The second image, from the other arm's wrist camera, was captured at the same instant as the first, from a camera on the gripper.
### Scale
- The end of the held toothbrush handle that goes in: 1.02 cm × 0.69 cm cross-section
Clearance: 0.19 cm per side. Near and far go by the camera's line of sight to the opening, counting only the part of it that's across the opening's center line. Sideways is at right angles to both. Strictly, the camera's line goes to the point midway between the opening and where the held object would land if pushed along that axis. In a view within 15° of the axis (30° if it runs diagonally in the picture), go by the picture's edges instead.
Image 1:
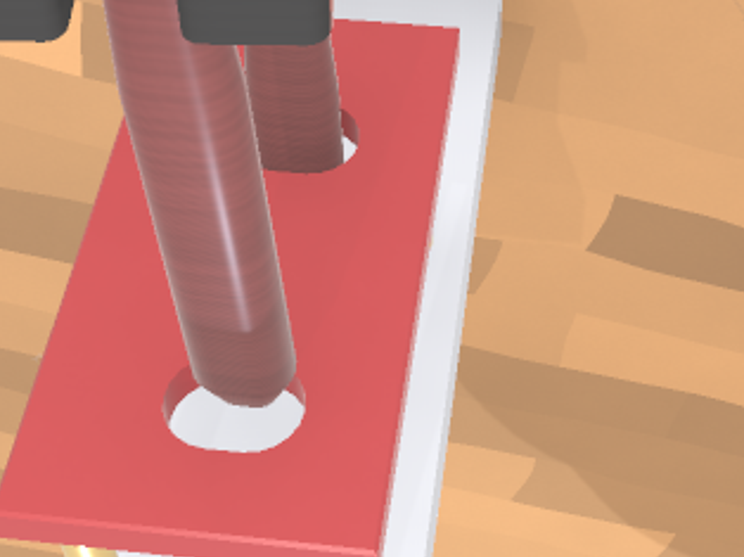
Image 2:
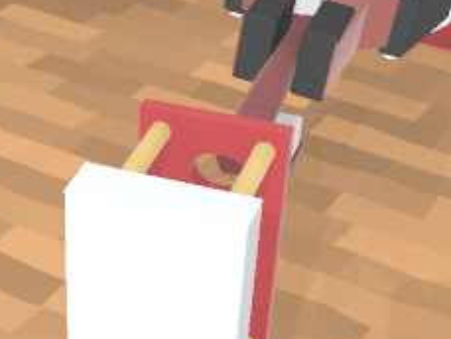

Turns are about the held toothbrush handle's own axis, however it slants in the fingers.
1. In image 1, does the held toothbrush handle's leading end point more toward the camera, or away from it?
Away
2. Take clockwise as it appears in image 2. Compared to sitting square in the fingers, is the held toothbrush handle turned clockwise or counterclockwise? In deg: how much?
9.2° counterclockwise
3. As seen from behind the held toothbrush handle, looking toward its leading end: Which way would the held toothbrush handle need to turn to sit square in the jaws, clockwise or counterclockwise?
Counterclockwise
